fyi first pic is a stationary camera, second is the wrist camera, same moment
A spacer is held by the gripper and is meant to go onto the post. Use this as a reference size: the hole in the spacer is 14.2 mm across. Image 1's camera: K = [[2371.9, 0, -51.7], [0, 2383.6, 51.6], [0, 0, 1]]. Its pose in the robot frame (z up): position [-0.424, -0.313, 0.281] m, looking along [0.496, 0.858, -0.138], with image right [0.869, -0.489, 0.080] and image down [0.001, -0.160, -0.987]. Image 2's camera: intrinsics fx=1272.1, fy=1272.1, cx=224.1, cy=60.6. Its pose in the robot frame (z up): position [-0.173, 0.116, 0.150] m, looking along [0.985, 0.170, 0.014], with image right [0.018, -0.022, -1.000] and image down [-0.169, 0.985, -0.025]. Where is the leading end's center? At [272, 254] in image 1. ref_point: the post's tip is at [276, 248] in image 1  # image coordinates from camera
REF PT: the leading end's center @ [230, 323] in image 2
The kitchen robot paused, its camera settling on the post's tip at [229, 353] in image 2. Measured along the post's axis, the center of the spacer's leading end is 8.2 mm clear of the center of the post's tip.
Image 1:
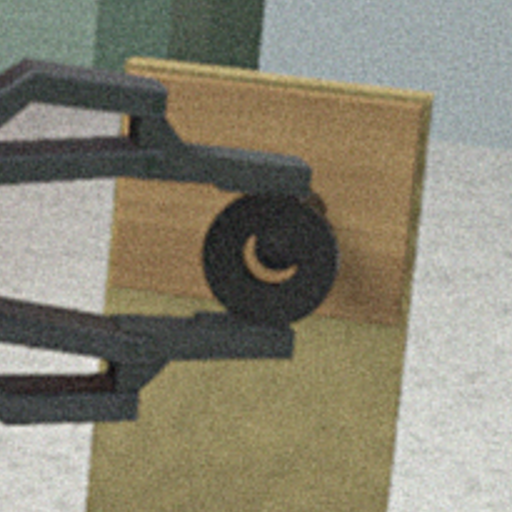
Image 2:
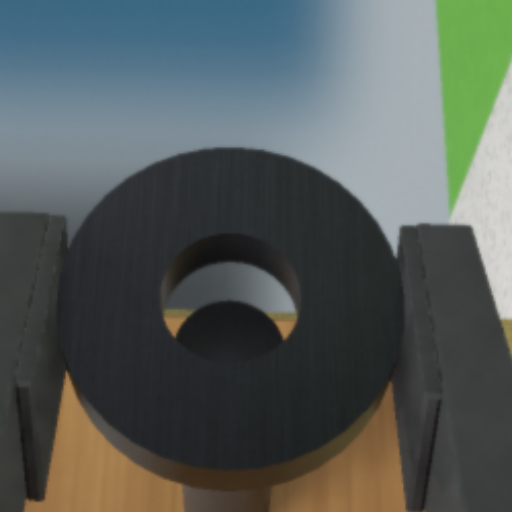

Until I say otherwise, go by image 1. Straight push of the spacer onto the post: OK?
Yes. It's lined up and straight, so guide it straight on.

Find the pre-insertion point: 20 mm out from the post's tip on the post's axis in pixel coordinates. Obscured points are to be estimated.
[266, 263]

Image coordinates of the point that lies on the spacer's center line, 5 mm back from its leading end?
[269, 258]

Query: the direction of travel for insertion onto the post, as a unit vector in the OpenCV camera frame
[0.27, -0.11, 0.96]

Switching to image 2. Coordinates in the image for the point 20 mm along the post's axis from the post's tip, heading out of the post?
[230, 274]

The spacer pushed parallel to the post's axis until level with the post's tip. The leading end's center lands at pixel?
[229, 353]

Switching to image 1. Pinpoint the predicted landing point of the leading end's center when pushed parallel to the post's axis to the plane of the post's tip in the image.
[276, 248]
